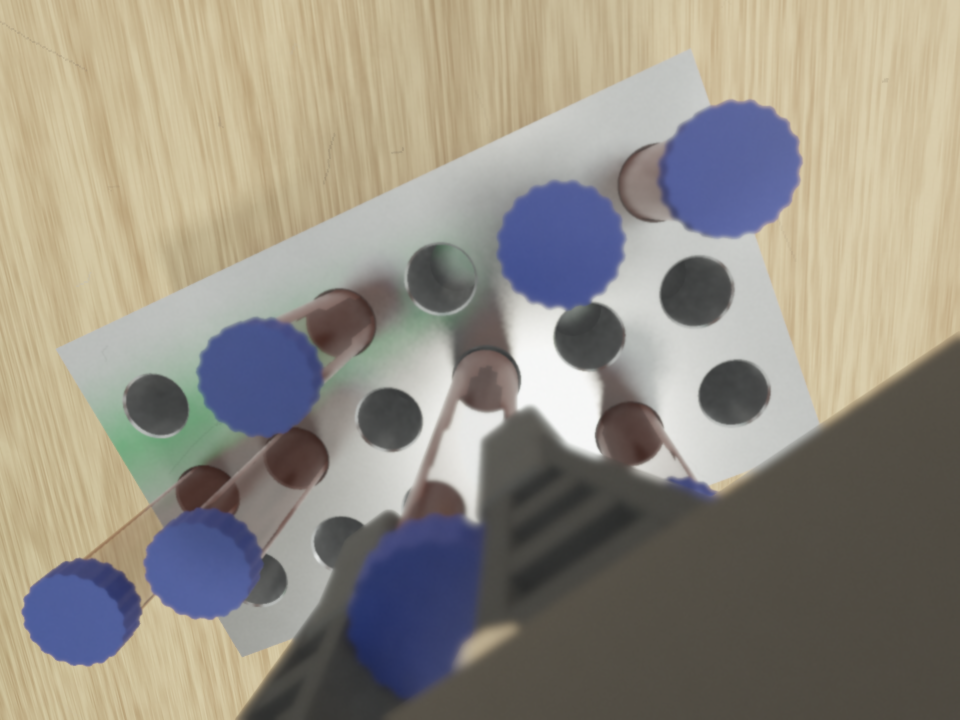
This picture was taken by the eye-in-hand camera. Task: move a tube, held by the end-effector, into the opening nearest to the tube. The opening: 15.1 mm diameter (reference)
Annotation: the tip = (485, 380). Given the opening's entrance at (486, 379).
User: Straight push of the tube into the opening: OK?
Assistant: Yes. It's lined up and straight, so push it straight in.
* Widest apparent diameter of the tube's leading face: 57 px
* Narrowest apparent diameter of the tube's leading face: 55 px
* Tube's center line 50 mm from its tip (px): (470, 470)
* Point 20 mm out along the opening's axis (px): (481, 407)
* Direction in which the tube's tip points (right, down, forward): [0.05, -0.24, 0.97]
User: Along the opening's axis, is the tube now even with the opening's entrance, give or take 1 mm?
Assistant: Yes
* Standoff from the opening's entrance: 0.2 mm
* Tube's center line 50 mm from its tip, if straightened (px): (470, 470)
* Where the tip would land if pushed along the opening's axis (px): (486, 380)
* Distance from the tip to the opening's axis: 0.2 mm
